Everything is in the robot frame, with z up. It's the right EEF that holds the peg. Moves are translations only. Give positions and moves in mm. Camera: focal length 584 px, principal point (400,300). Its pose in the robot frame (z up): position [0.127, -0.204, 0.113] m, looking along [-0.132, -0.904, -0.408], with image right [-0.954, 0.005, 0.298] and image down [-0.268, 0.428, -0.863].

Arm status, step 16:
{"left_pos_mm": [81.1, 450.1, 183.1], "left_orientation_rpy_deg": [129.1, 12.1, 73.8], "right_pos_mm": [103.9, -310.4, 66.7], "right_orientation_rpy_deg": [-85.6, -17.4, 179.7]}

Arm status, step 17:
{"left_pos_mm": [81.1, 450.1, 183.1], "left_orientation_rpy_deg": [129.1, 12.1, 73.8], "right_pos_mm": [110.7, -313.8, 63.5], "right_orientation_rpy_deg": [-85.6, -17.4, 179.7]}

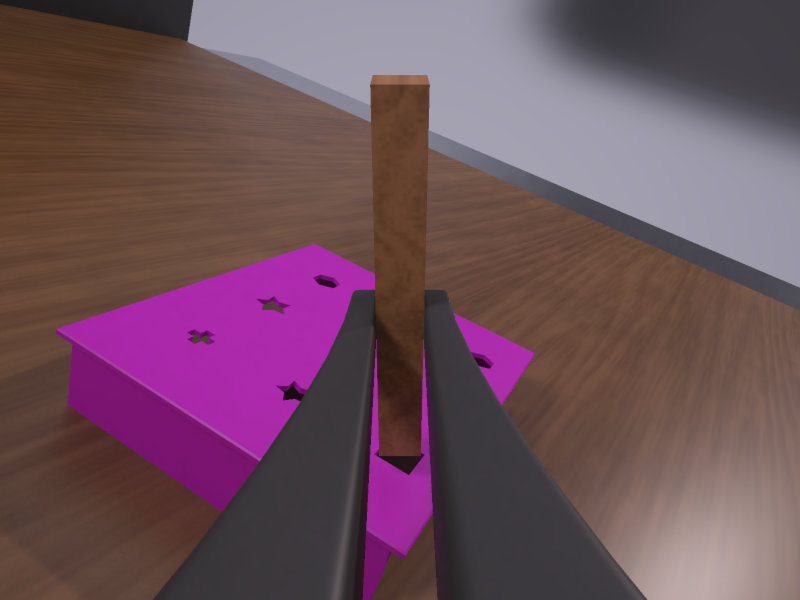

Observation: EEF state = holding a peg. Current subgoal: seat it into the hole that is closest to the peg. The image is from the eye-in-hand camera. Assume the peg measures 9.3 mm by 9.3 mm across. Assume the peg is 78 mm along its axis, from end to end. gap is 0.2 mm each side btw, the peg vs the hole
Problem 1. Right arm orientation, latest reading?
[-85.6, -17.4, 179.7]
